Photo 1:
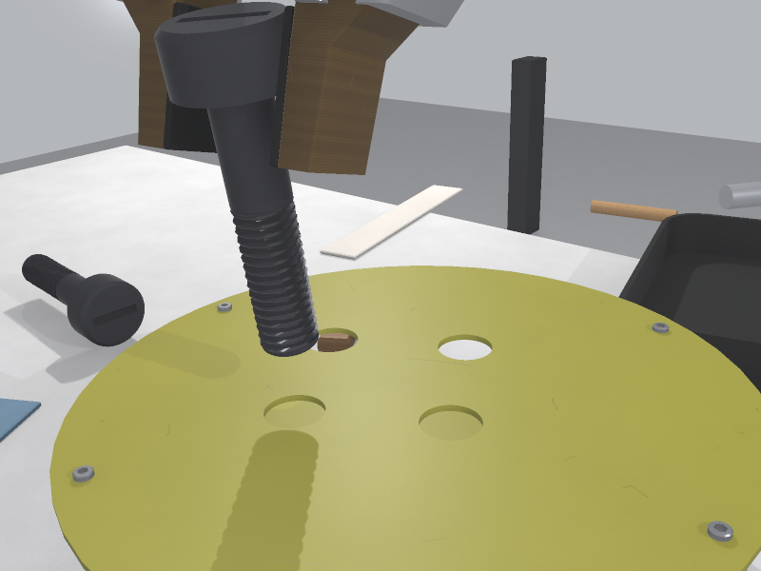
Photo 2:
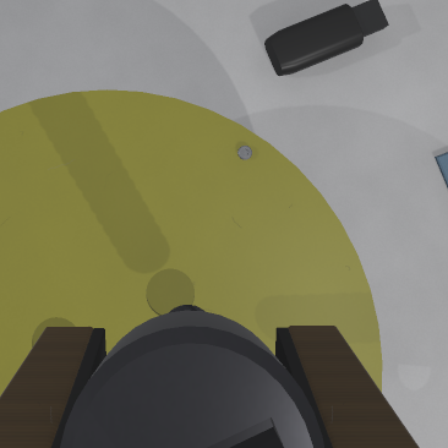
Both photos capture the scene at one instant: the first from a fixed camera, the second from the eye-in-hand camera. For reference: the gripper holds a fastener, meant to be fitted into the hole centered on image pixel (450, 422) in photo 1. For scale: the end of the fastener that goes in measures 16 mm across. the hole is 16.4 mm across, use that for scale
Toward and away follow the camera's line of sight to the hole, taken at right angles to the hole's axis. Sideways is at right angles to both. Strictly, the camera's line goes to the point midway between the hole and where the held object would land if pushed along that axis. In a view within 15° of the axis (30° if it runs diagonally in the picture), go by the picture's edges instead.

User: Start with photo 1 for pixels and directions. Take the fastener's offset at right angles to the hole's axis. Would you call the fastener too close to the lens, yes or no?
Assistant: No
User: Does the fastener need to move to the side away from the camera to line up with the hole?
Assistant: No
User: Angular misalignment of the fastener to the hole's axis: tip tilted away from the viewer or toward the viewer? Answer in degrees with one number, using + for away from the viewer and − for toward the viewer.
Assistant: 7
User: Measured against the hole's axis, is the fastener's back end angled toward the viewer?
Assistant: Yes
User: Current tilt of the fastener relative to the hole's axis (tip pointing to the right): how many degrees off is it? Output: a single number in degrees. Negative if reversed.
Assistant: 5
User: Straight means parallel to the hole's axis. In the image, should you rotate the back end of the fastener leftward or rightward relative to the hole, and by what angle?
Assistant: Rightward, 5°
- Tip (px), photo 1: [290, 340]
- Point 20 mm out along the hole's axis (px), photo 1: [450, 352]
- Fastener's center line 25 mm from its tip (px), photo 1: [273, 259]
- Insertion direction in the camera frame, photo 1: [0.04, 0.92, 0.40]
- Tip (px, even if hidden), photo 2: [187, 331]
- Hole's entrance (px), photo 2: [56, 342]
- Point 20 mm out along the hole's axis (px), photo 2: [36, 367]
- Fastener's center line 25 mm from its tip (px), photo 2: [187, 350]
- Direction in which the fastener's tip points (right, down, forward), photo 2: [0.00, 0.21, 0.98]
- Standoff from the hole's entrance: 16 mm
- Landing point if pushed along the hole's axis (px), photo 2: [186, 314]
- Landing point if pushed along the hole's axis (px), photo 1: [295, 393]
